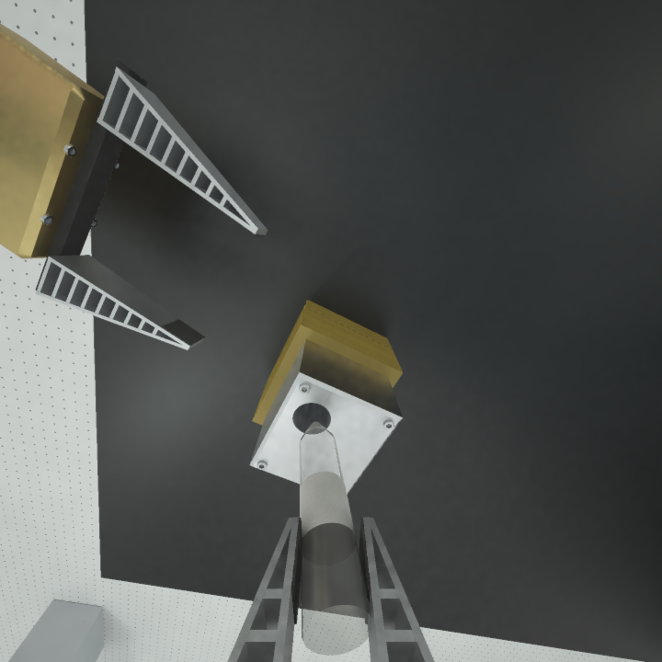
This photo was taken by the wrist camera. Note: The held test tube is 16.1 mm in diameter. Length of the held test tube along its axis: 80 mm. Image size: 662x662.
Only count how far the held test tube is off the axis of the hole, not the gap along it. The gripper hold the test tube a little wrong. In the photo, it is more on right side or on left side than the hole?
Right side

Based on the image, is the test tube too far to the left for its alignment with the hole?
No

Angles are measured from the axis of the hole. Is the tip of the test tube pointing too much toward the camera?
No

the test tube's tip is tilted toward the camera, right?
no

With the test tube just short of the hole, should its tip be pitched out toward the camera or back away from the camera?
Out toward the camera

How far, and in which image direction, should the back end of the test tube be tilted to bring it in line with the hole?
6° to the left
